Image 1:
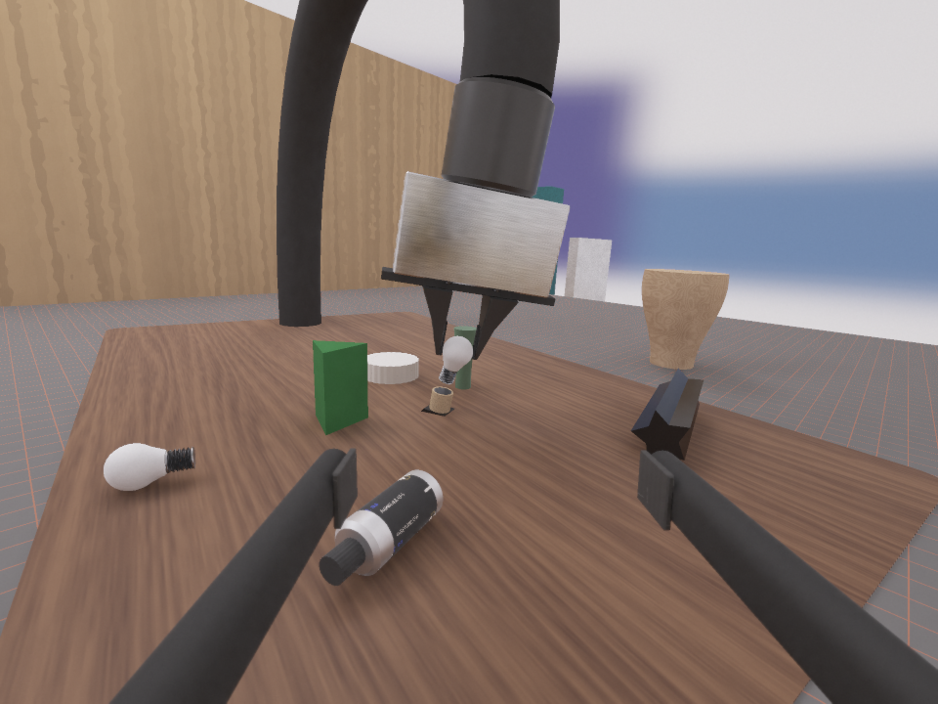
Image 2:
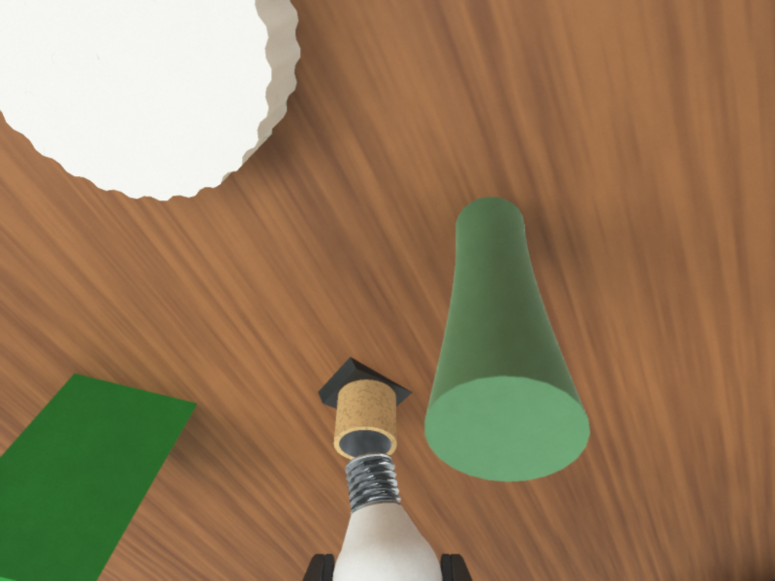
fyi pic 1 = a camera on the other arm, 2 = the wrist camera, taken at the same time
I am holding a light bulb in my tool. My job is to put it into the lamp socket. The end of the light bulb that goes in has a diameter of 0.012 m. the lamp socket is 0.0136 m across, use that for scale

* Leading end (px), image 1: (445, 380)
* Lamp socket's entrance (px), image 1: (442, 391)
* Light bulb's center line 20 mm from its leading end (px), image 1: (454, 358)
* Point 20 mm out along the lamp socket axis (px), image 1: (447, 366)
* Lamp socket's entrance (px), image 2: (365, 444)
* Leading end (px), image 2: (369, 462)
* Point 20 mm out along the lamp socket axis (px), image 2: (362, 522)
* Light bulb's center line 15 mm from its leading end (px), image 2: (379, 527)
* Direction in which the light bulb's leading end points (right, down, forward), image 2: [-0.17, -0.73, 0.66]
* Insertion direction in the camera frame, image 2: [0.00, -0.65, 0.76]
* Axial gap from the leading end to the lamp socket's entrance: 7.2 mm
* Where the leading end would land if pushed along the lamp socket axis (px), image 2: (370, 436)
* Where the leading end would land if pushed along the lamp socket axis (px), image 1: (444, 389)

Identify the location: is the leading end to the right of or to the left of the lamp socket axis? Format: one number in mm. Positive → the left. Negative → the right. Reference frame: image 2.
-1.1

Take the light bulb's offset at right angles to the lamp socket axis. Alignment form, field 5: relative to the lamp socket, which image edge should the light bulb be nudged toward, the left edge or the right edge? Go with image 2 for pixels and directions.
Left edge

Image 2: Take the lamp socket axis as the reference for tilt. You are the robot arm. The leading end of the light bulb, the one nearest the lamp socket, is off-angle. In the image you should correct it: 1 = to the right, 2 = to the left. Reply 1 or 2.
1

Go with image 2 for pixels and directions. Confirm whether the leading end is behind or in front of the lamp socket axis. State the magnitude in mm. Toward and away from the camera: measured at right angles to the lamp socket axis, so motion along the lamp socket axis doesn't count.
3.9 mm in front

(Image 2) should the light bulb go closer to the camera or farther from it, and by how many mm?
farther from the camera, 3.9 mm

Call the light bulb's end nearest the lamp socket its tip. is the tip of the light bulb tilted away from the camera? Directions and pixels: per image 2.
no

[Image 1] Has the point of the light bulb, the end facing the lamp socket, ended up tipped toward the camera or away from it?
Away from it
